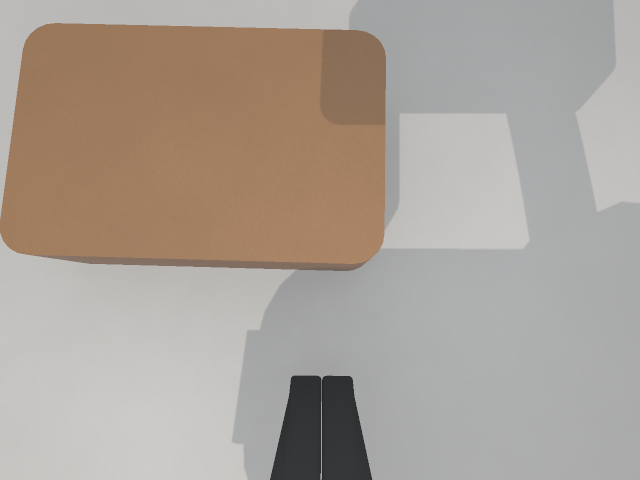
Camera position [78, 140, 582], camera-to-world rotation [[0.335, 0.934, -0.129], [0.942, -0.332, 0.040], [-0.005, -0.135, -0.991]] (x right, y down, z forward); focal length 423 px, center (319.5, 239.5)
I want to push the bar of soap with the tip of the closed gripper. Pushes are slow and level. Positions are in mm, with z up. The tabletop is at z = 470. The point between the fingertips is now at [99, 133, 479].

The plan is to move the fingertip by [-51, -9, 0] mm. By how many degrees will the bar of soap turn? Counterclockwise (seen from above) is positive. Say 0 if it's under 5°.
0

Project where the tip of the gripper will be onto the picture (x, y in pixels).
[220, 202]

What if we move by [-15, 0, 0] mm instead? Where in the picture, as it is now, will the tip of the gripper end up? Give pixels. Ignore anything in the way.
[300, 330]
